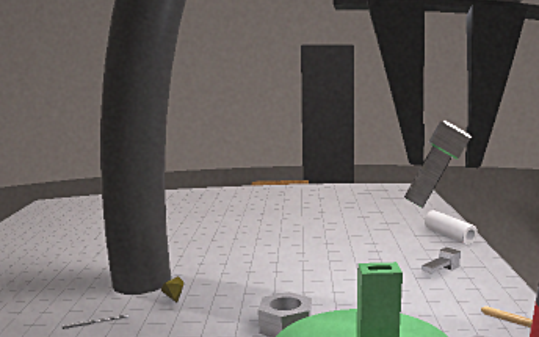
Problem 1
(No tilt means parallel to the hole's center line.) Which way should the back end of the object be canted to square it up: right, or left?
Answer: It should be canted left.
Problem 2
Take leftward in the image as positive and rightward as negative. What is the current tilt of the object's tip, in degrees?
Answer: 27.1°
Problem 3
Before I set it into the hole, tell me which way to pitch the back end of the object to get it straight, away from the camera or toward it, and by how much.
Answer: Toward the camera by 6.9°
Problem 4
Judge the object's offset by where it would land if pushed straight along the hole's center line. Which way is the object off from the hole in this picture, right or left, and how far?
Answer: Right, 17.7 mm
